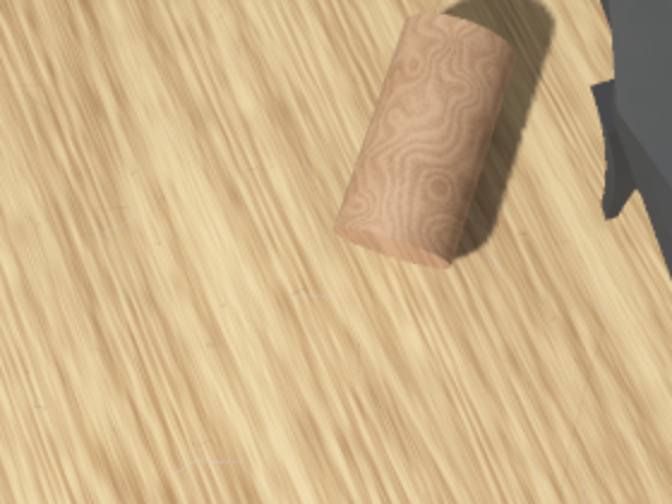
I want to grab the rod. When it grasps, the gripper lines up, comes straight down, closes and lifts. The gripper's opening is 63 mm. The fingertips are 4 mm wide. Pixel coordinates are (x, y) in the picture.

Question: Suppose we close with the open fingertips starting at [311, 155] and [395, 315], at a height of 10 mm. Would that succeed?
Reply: No
